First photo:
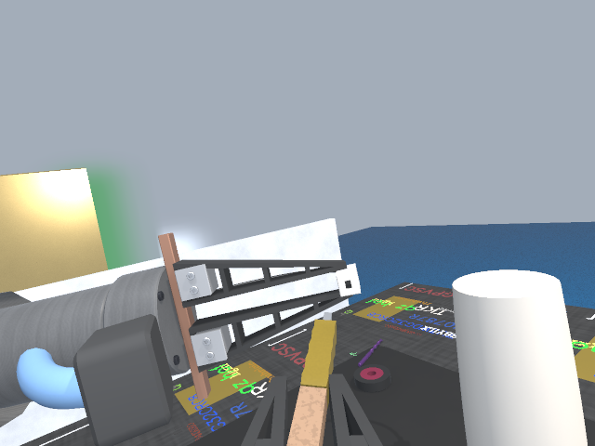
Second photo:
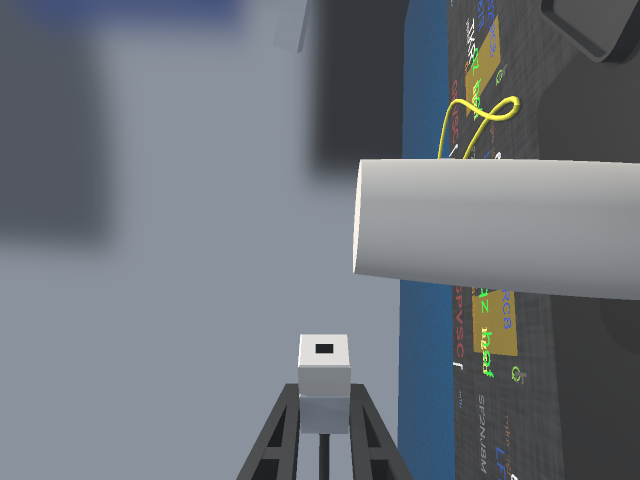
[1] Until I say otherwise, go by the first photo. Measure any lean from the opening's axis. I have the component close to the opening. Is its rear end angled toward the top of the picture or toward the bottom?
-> Bottom

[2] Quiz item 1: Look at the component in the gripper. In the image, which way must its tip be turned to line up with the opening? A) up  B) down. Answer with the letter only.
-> B

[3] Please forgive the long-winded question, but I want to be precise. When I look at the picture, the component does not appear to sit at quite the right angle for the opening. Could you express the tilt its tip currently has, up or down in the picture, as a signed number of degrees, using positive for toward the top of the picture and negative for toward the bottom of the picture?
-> +15°

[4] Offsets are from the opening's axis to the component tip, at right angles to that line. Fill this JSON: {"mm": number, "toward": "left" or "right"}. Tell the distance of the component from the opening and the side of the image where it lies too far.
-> {"mm": 7, "toward": "left"}

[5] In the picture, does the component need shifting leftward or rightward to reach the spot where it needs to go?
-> It needs shifting rightward.

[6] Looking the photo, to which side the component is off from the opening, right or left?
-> Left

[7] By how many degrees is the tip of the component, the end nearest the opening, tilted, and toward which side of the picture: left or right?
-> 2° to the right

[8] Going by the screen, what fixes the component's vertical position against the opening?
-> Bring it lower

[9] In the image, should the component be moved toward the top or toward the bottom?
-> Bottom

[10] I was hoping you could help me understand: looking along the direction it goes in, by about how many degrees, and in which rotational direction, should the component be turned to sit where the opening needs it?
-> 13° counterclockwise

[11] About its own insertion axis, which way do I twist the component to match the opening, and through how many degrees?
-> Counterclockwise, through 13 degrees.
